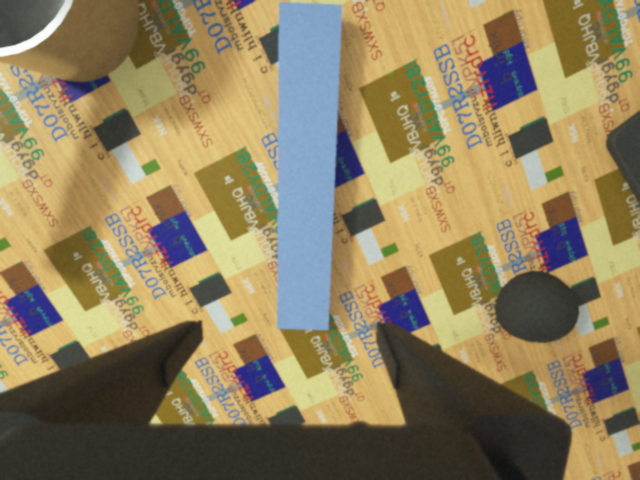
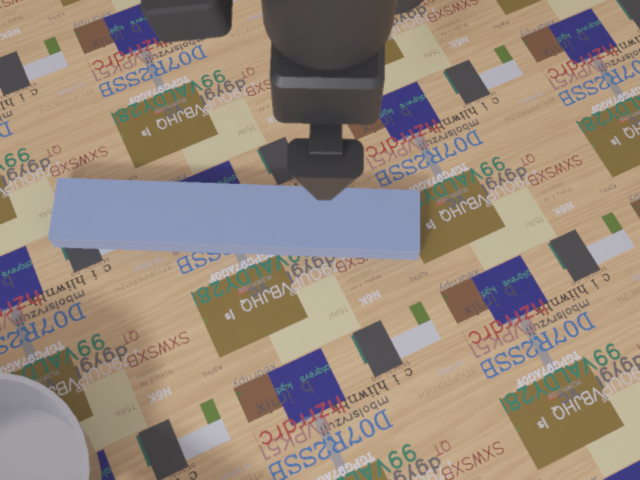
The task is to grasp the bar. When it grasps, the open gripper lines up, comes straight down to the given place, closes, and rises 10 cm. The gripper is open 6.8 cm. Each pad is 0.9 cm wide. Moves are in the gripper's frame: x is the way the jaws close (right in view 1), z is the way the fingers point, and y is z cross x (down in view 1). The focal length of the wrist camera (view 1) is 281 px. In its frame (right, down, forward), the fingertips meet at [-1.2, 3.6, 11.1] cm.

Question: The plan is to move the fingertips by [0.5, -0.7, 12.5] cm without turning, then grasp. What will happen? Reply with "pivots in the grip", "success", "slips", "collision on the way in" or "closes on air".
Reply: success
